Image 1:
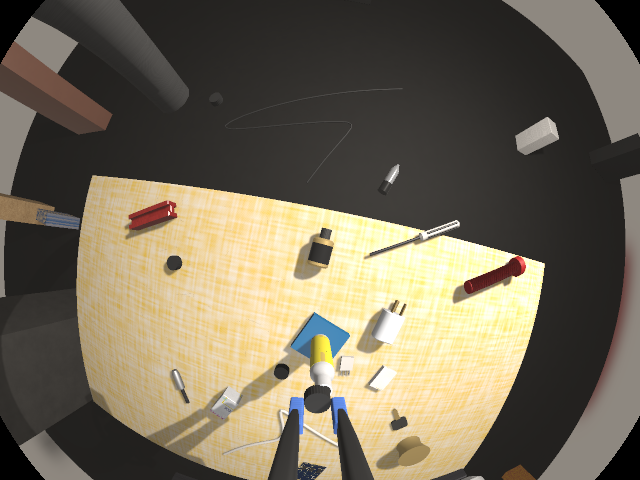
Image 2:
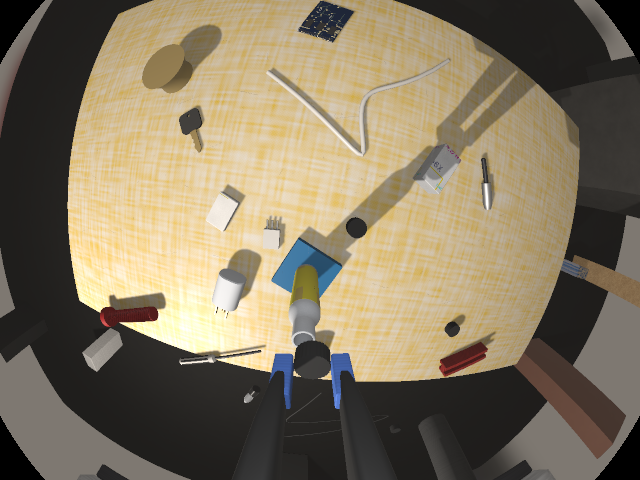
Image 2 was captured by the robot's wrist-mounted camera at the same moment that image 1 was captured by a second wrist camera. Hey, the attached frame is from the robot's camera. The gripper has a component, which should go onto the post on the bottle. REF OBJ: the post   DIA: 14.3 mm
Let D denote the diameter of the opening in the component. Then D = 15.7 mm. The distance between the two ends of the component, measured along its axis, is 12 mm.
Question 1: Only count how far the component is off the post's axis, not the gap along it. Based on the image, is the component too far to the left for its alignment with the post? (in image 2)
No
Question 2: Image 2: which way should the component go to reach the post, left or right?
left
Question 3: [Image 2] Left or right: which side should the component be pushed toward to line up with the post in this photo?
left
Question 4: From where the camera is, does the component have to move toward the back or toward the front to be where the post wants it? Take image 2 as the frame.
front
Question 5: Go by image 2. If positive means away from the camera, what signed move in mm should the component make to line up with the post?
-2.2 mm
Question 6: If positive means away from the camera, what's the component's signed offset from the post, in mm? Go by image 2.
+2.2 mm
